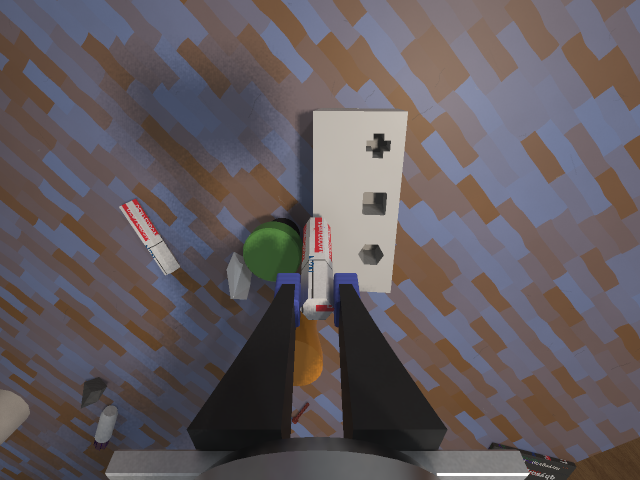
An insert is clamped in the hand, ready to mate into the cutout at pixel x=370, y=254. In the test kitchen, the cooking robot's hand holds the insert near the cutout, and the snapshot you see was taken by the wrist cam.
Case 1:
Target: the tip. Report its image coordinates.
(317, 227)
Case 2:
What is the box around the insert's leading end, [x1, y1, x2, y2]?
[304, 217, 329, 236]
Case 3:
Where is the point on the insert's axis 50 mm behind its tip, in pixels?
(317, 293)
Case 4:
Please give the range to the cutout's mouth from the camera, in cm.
20.2 cm
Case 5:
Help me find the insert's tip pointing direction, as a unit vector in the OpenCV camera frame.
[0.00, -0.60, 0.80]
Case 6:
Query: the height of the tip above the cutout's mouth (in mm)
9.7 mm
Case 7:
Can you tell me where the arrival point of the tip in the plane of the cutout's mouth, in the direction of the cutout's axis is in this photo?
(318, 221)
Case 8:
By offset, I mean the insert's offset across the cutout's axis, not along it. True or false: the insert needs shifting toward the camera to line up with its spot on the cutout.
False
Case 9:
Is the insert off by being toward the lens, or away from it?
Toward the lens, 18.2 mm.
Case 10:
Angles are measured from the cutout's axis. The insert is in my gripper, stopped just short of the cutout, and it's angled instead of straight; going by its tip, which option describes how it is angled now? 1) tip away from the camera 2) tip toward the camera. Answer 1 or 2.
2
